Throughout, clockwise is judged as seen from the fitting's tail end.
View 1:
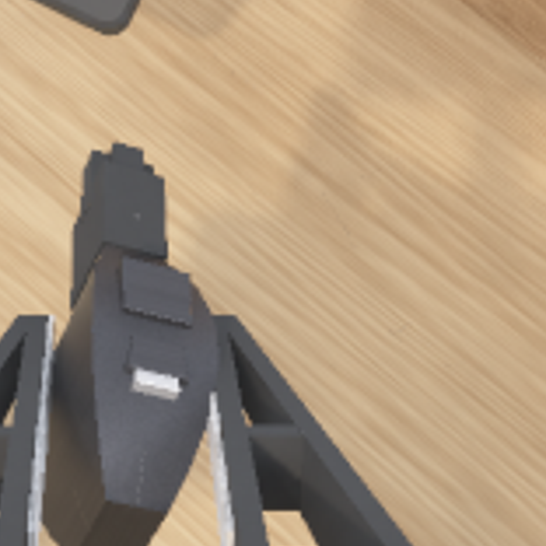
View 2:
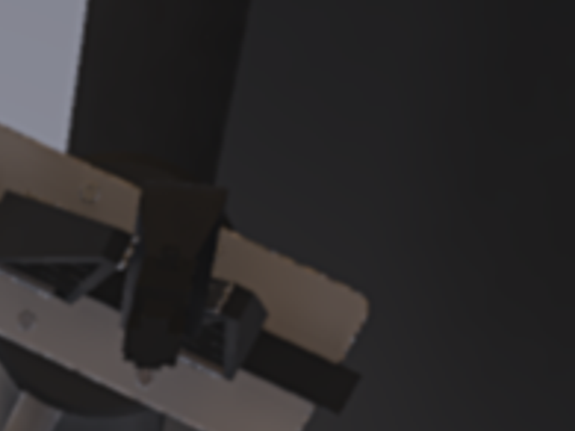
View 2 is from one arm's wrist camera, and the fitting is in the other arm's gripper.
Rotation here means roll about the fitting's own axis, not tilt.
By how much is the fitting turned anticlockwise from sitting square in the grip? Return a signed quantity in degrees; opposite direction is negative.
-19
